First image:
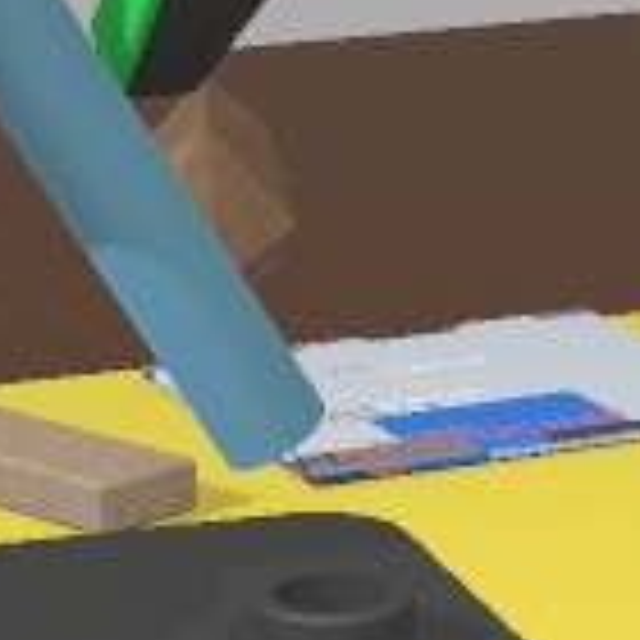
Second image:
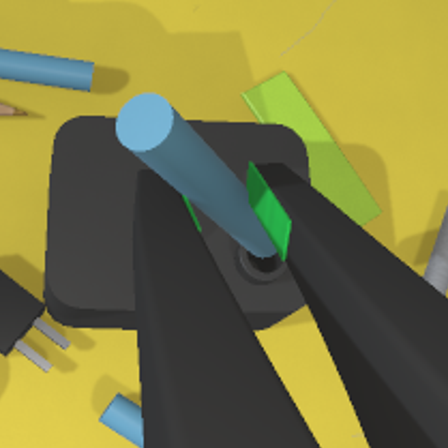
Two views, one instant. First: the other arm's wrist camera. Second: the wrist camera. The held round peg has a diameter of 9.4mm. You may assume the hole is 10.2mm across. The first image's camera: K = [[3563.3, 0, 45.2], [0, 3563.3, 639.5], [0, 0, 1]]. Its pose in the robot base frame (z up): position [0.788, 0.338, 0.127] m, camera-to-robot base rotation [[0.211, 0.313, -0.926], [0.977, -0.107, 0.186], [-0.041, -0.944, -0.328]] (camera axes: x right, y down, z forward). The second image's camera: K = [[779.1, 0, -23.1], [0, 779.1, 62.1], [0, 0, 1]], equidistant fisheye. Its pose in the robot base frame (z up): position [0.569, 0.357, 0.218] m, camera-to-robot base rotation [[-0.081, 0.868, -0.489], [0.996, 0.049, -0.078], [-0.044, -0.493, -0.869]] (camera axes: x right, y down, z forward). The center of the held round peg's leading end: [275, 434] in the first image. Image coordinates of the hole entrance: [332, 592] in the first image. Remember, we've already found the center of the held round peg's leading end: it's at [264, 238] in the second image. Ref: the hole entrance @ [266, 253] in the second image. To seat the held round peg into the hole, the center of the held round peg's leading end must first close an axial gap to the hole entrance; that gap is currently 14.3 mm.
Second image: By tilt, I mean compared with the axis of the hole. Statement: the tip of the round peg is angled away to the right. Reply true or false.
true
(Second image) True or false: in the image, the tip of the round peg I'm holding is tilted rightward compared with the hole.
True
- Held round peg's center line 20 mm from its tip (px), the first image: [149, 241]
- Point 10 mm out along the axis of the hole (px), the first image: [330, 477]
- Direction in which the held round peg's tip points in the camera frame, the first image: [0.53, 0.75, 0.41]
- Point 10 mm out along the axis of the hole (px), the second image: [278, 242]
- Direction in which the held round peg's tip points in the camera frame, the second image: [0.55, 0.42, 0.72]
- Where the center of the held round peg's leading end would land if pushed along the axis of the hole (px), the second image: [248, 254]
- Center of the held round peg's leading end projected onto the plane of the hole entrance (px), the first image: [278, 599]
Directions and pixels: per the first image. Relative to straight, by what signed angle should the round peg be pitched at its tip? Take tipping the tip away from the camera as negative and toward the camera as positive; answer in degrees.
+11°
